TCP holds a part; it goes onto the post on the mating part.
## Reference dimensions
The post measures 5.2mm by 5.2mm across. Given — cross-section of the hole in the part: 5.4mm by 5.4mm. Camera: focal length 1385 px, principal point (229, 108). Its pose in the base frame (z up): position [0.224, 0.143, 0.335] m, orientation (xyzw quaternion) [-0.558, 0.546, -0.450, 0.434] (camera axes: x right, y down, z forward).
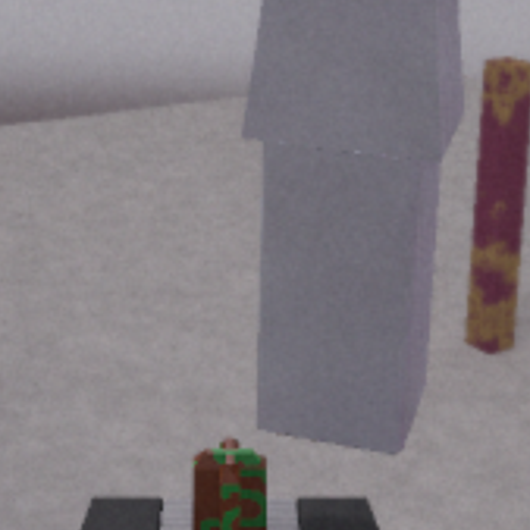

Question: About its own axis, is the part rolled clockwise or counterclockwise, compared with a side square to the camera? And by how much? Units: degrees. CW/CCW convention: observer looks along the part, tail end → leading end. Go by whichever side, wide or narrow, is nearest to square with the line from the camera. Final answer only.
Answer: 11° clockwise
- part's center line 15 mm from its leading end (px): (351, 221)
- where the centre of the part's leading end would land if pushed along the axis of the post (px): (342, 409)
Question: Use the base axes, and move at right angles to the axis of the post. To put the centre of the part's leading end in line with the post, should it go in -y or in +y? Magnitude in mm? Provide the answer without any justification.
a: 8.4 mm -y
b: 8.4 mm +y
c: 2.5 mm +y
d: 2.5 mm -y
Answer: b
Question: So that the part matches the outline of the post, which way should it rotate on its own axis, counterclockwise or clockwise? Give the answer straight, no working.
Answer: counterclockwise
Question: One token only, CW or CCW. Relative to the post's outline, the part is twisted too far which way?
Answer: CW
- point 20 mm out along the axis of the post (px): (229, 188)
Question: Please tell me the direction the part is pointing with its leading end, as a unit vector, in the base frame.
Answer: [0.12, -0.01, -0.99]
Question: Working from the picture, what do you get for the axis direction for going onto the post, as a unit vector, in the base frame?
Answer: [0.12, -0.03, -0.99]
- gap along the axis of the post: 0.2 mm
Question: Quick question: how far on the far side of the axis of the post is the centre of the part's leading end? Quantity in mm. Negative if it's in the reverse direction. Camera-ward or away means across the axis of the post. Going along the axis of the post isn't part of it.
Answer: 5.8
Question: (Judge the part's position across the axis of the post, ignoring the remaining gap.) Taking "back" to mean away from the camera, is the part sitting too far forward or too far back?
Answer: too far back
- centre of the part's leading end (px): (343, 406)
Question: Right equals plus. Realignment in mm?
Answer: -8.1 mm
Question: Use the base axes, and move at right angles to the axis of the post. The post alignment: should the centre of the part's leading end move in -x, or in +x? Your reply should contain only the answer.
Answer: -x
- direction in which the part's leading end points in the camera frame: [-0.01, 0.94, 0.33]
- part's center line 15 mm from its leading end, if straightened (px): (348, 221)
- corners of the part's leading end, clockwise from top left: (291, 360), (427, 383), (401, 459), (253, 431)
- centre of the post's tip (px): (229, 450)
